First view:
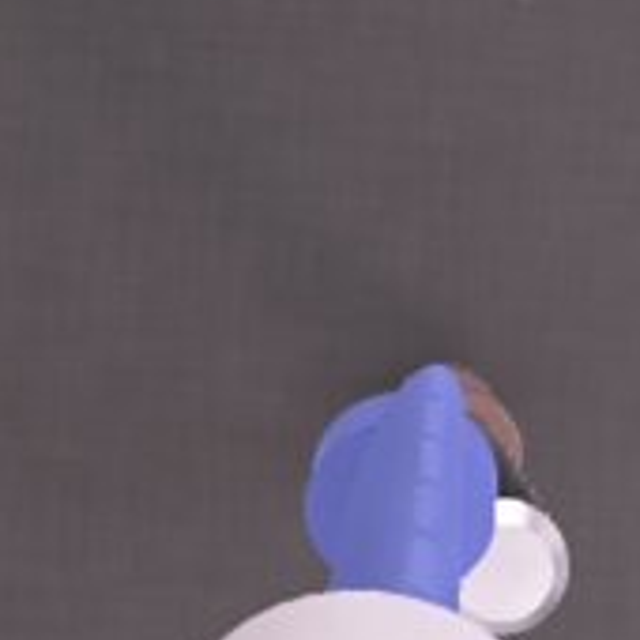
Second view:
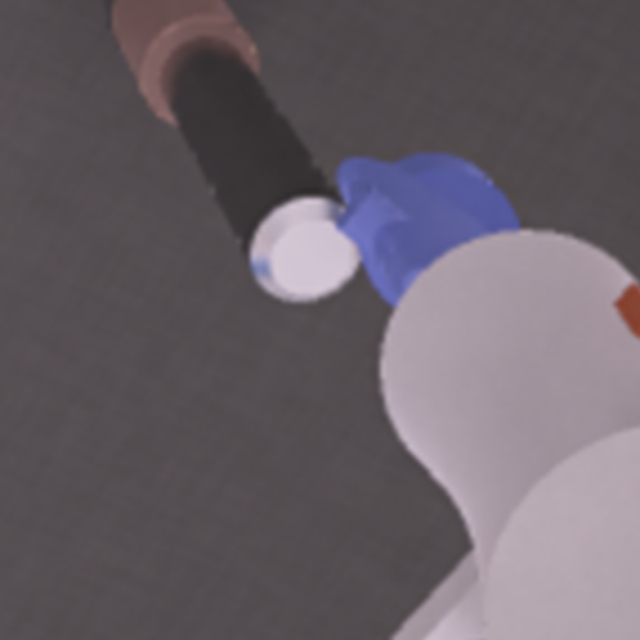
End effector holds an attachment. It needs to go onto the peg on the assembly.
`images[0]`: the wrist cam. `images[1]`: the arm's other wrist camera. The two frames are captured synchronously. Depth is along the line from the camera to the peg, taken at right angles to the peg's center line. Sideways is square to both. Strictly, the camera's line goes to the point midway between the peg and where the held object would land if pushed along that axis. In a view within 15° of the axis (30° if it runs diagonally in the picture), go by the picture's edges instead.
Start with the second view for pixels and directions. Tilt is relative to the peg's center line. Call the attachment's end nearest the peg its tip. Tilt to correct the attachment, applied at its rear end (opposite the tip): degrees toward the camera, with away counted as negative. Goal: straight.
-14.5°
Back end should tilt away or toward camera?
away
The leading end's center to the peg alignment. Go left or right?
Left
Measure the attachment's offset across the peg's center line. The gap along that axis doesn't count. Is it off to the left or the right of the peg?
right
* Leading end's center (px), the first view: [405, 476]
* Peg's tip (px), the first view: [502, 572]
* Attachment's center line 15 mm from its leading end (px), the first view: [395, 546]
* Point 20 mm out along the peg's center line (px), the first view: [525, 634]
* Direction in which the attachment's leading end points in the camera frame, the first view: [0.10, -0.31, 0.95]
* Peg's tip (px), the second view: [311, 257]
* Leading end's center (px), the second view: [429, 226]
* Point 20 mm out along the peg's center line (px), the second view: [361, 341]
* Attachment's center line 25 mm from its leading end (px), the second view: [473, 293]
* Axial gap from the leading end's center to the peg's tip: 2.5 mm
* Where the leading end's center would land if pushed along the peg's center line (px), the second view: [422, 217]
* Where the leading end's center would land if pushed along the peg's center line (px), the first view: [404, 471]
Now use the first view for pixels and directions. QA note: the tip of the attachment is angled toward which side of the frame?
Right
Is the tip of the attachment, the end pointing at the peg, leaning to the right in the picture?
Yes
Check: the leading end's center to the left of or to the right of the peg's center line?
Left
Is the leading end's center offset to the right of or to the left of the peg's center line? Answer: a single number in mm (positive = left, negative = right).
10.5
